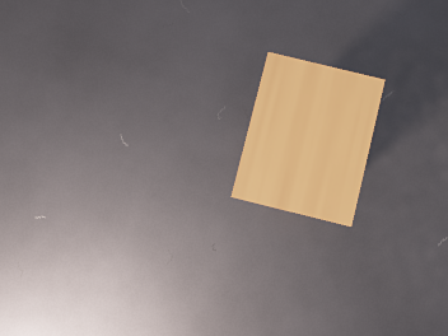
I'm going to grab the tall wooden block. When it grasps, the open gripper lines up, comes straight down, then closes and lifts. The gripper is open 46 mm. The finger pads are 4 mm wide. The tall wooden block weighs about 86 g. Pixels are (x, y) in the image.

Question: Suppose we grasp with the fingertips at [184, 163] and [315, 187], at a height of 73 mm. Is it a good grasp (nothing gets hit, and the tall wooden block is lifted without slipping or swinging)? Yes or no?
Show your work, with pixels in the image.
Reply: Way in: a finger hits the tall wooden block at [322, 199].
Answer: No
